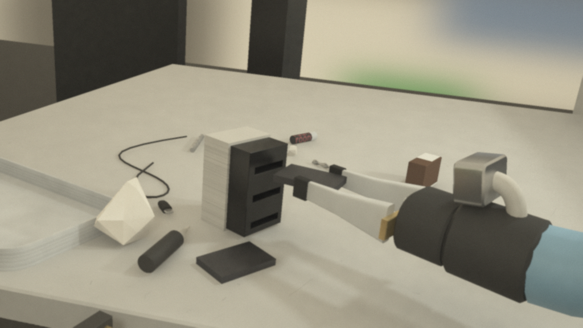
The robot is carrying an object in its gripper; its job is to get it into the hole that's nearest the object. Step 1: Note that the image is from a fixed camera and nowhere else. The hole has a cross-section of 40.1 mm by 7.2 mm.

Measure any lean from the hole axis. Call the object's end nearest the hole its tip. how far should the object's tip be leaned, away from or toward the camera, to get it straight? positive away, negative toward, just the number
+14.0°
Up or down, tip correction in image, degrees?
Up 6.8°
